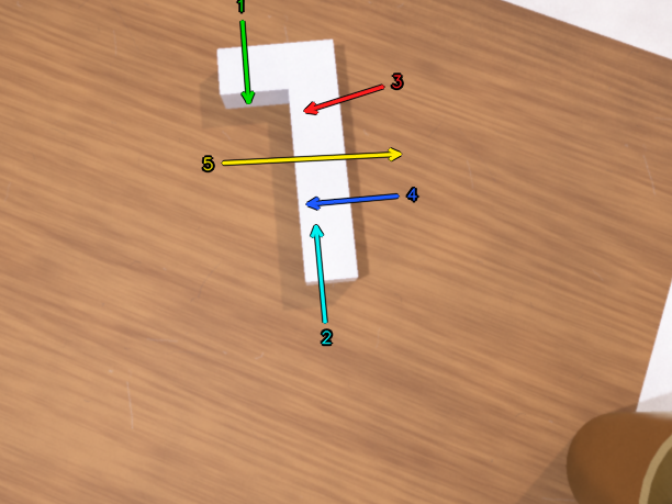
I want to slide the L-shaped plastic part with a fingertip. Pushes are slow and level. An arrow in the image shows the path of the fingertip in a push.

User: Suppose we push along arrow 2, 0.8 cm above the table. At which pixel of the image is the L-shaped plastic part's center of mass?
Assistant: (305, 142)

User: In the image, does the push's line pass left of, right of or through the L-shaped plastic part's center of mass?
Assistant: Through it

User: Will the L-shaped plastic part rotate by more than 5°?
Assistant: No
